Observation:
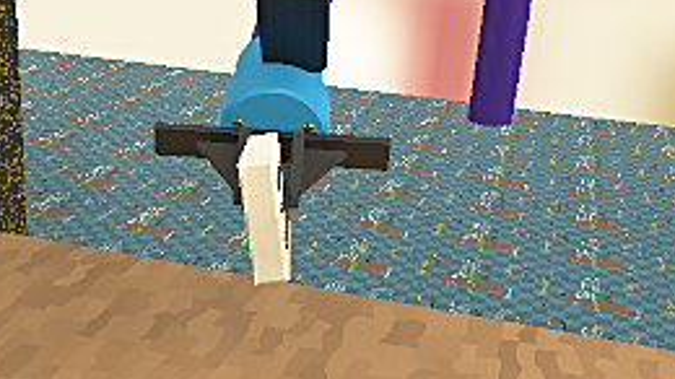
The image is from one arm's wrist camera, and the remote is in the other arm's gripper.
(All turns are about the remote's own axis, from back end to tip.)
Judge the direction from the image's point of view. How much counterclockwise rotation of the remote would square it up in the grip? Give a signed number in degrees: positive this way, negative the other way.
-12
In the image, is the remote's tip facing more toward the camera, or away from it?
Toward
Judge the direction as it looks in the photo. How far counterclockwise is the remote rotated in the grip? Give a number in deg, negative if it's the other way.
12
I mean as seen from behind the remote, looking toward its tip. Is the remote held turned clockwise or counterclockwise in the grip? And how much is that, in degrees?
Clockwise, 12 degrees
